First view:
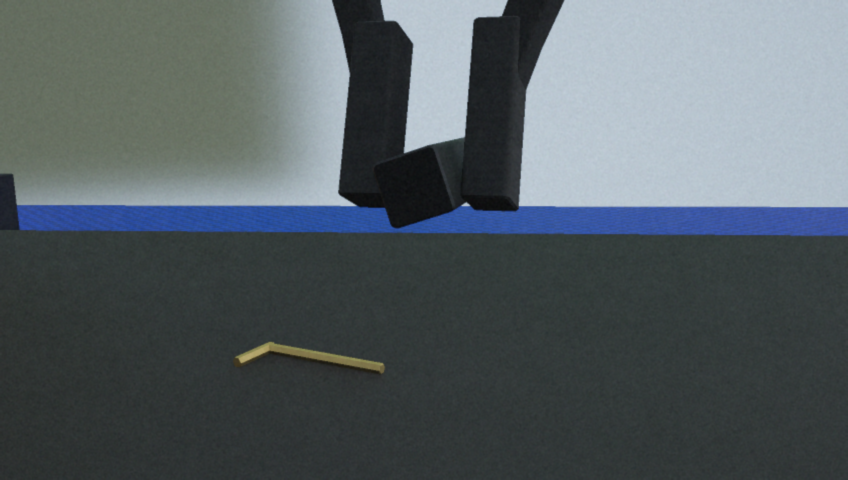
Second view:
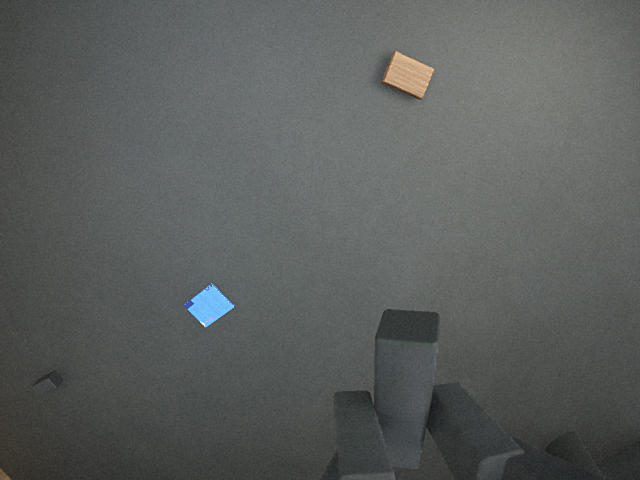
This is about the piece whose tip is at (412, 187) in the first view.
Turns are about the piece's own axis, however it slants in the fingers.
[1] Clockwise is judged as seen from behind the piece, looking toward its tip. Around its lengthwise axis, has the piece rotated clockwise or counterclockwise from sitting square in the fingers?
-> Clockwise
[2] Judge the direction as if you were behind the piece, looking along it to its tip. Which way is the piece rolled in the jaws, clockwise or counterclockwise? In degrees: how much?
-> Clockwise, 18°
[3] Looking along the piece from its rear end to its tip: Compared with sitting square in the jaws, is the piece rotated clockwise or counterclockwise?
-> Clockwise
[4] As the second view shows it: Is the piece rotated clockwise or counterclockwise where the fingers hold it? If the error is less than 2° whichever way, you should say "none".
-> Clockwise
